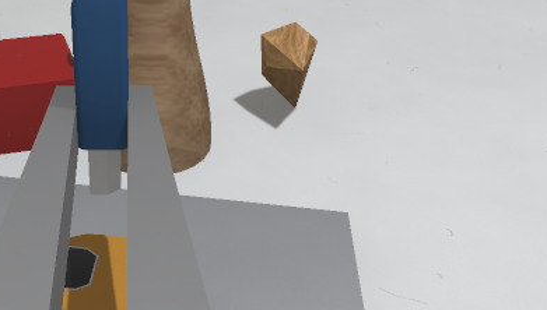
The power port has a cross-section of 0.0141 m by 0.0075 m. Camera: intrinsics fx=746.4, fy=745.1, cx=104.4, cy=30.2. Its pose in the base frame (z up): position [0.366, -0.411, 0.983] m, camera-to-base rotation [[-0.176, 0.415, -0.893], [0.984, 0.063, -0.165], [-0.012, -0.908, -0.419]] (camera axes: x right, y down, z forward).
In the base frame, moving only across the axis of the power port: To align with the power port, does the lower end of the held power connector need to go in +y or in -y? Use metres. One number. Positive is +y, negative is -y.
-0.0066

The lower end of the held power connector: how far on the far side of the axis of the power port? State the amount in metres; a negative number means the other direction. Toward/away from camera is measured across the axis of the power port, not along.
0.0035

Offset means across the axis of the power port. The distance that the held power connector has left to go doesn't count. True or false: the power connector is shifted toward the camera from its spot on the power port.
False

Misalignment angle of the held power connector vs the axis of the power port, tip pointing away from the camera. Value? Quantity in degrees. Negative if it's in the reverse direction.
2.0

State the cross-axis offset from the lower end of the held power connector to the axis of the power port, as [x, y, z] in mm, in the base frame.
[5.0, -6.6, 0.0]

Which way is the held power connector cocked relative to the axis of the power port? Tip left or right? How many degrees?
1.0 deg right

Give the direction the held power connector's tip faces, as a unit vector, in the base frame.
[-0.04, 0.01, -1.00]

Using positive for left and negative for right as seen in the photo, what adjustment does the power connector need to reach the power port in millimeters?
+7.5 mm

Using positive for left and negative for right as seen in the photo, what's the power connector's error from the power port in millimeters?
-7.5 mm

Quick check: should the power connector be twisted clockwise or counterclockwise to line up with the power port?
clockwise

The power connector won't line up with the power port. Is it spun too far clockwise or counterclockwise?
It's spun 8.7° too far counterclockwise.

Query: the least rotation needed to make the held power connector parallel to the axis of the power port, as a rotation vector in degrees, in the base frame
[-1, -2, 0]
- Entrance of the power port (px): (77, 268)
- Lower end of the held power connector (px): (106, 176)
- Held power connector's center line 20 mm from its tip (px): (103, 106)
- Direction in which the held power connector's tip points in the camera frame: [0.03, 0.89, 0.45]
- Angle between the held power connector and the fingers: 90.0 deg
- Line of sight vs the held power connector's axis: 52.1 deg
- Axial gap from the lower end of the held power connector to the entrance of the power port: 0.0248 m
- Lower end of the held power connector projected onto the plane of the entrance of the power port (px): (107, 257)
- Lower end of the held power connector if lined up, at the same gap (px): (75, 186)
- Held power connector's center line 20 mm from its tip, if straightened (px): (105, 104)
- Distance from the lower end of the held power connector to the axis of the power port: 0.0082 m
